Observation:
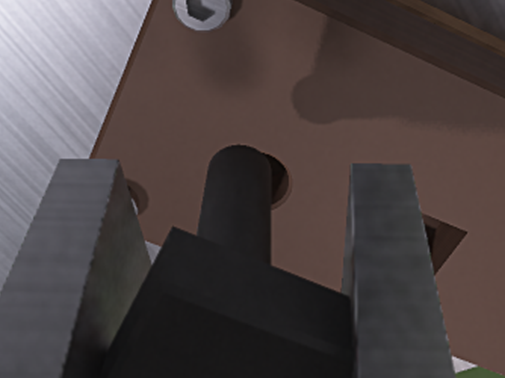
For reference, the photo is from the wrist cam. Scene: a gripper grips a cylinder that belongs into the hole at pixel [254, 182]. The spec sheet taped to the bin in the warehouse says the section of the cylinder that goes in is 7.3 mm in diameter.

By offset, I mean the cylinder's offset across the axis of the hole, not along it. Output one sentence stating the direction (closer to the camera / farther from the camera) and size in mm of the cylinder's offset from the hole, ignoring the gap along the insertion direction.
The cylinder is 8.8 mm closer to the camera.

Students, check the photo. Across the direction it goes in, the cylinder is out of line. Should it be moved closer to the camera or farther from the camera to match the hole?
Farther

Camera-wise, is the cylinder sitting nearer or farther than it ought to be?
nearer

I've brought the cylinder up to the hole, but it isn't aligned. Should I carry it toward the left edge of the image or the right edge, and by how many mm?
The right edge, 2.0 mm

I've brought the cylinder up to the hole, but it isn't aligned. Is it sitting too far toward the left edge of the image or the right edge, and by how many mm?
The left edge, 2.0 mm

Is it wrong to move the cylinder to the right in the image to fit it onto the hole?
No

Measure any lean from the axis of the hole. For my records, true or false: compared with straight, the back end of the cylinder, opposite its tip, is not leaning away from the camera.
True

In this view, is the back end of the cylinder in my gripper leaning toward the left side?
No
